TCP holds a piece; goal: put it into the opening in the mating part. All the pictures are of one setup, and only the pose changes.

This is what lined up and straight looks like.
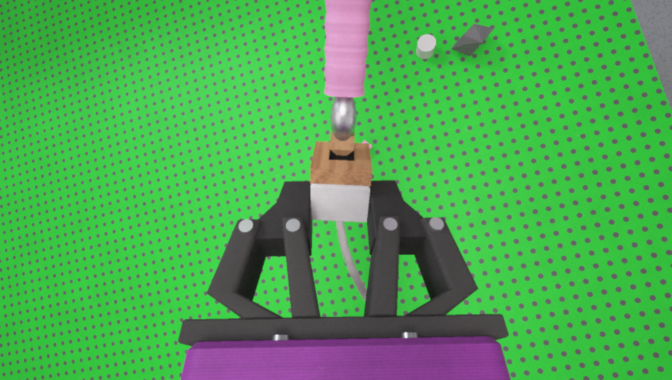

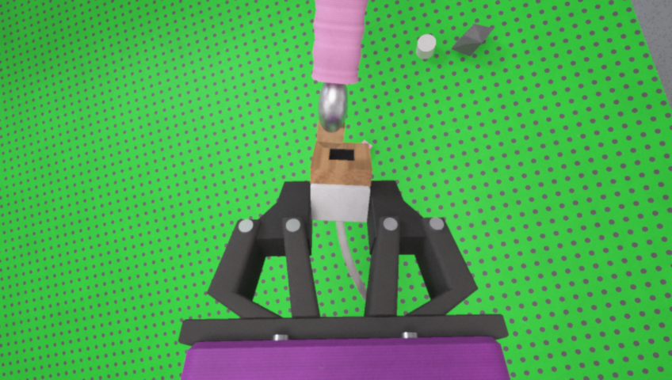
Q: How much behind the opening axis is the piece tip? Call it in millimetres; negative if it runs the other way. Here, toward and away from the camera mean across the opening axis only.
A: -8.9
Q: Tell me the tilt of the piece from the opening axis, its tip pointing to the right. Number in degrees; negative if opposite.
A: -3
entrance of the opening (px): [341, 154]
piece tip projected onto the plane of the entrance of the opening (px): [329, 165]

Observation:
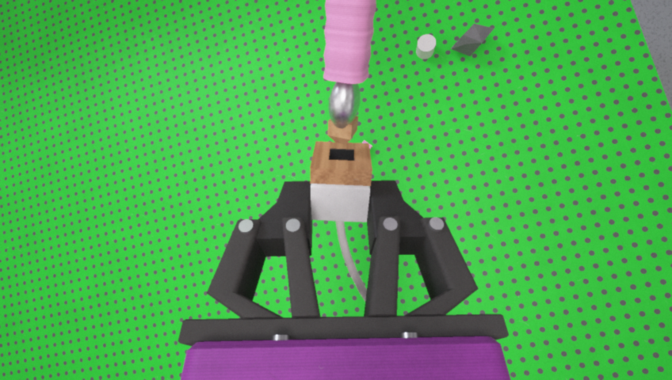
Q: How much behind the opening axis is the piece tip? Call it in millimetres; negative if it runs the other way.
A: +0.2
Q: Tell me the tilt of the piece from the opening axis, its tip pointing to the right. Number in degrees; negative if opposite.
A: -1
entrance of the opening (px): [341, 154]
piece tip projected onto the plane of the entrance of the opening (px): [341, 154]

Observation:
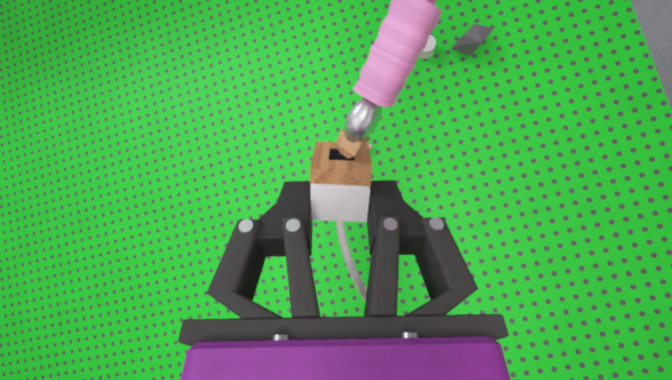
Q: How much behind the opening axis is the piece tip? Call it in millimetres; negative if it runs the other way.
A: -2.0
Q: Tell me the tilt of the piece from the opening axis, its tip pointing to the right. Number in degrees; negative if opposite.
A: -21
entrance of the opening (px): [341, 154]
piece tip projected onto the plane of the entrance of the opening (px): [346, 157]

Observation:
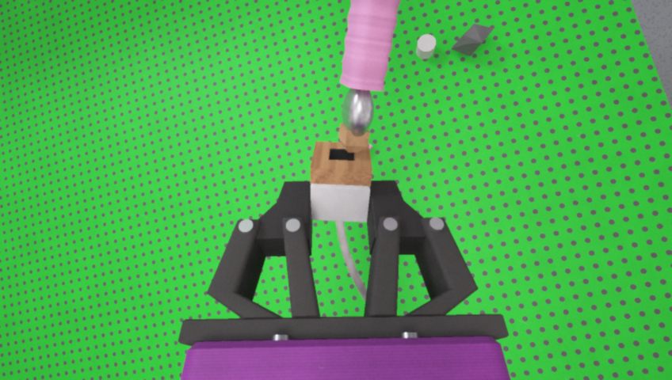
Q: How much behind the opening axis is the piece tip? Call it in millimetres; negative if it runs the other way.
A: -0.6
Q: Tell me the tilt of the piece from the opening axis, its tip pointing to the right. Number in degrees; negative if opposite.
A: -5
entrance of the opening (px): [341, 154]
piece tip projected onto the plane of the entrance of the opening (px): [350, 155]

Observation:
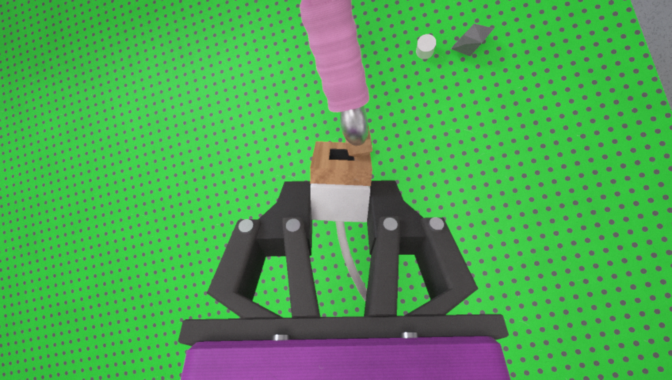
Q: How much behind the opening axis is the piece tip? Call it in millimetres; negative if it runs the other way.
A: 0.0
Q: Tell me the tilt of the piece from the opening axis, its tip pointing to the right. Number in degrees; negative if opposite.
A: +15
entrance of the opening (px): [341, 154]
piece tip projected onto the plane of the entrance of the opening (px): [361, 155]
